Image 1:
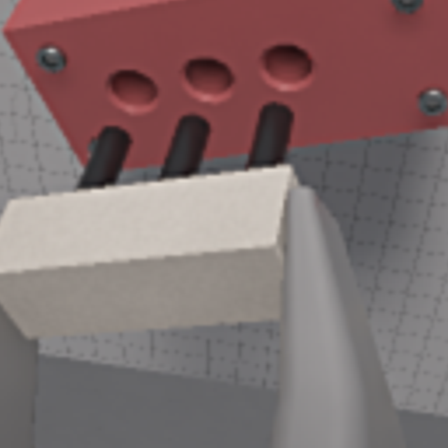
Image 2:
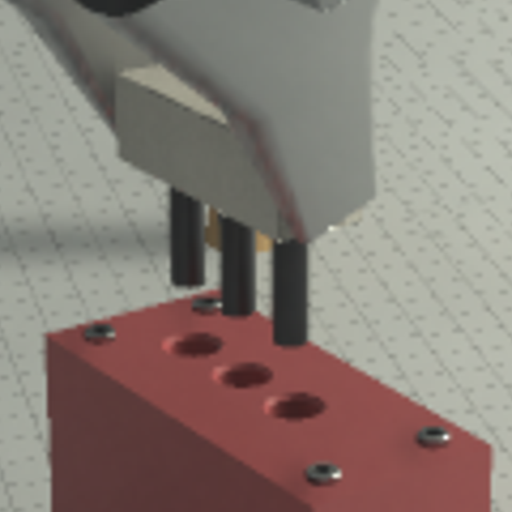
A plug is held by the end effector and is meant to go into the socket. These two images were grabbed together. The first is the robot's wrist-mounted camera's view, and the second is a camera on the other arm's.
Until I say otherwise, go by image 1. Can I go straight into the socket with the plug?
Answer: Yes. It's lined up and straight, so guide it straight in.

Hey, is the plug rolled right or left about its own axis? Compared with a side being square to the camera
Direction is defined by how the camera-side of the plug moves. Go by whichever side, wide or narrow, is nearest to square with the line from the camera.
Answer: Left
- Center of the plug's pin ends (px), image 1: (194, 127)
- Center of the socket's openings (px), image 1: (207, 80)
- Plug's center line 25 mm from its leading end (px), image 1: (149, 266)
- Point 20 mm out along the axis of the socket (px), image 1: (177, 176)
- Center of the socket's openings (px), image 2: (242, 374)
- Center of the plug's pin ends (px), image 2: (238, 310)
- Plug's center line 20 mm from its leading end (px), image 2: (236, 170)
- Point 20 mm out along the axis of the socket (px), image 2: (242, 238)
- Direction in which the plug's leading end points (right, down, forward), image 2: [-0.07, 0.90, 0.42]
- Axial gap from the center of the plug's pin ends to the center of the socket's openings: 9.6 mm
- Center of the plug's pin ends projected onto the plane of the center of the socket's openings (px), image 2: (238, 375)
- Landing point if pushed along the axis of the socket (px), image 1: (207, 83)

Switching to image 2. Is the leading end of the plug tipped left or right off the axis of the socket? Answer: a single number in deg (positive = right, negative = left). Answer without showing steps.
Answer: 0
